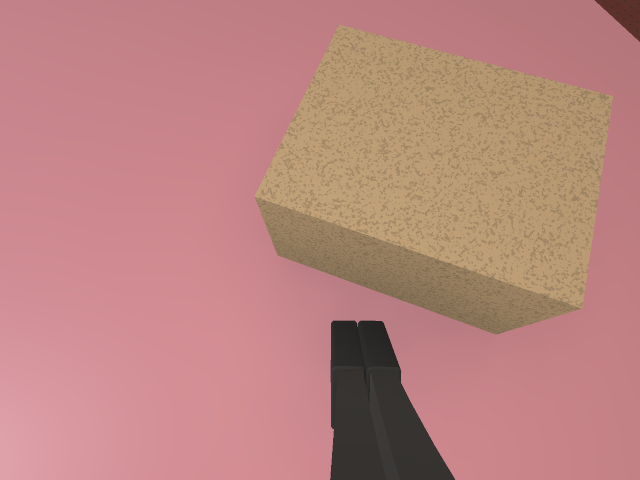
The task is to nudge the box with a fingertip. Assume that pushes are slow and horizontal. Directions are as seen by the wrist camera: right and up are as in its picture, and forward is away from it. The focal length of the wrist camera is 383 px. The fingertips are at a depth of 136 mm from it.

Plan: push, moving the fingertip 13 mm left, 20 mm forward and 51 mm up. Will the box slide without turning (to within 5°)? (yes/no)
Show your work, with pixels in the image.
The push goes from (357, 345) to (321, 205).
In the image, it goes mostly up.
The center of mass is at (421, 187). Projected to the push's height, it's at (410, 210).
The push's line passes left of the center of mass.
Pushing up, left of the center of mass, turns it clockwise.
Answer: no
